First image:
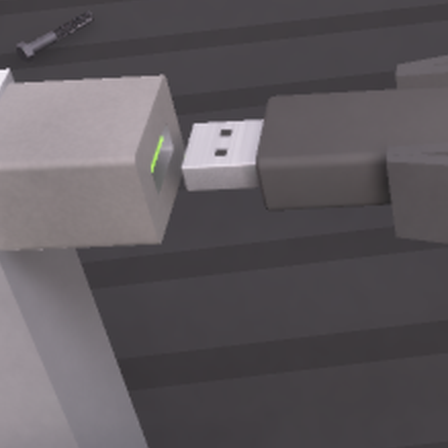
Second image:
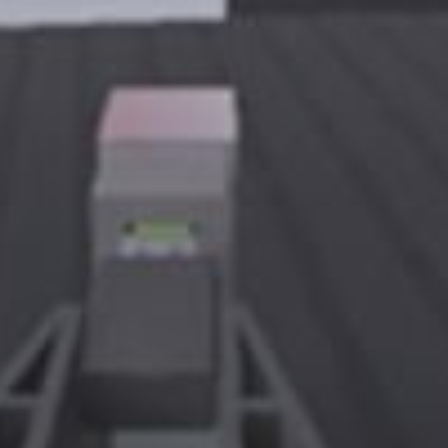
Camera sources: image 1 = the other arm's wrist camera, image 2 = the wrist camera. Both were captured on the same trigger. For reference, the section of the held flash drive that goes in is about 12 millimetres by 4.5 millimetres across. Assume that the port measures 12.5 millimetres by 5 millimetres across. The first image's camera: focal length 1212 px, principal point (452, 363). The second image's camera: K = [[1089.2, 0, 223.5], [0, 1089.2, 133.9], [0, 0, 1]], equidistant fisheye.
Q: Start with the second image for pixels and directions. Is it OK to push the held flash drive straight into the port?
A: Yes. It's lined up and straight, so slide it straight in.
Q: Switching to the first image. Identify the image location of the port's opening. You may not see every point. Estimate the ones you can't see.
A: (162, 158)
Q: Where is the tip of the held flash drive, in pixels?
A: (190, 156)
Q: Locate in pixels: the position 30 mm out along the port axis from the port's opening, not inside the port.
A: (355, 149)
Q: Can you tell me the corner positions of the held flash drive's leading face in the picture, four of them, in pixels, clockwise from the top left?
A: (193, 122), (199, 147), (186, 192), (180, 167)
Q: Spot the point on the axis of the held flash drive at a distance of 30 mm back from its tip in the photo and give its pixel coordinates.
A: (383, 146)
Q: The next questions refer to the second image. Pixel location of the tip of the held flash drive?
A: (160, 247)
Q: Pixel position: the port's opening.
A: (161, 237)
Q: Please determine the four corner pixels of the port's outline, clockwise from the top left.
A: (124, 223), (197, 223), (198, 250), (125, 250)
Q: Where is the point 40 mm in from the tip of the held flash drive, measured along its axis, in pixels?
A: (150, 372)
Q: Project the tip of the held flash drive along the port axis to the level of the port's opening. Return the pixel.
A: (161, 237)
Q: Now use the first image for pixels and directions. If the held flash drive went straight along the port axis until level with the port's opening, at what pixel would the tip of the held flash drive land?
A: (162, 158)
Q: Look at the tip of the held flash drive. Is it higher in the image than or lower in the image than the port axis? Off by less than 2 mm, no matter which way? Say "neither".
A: neither
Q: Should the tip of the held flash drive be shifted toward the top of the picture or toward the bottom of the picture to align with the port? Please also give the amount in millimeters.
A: 0 mm
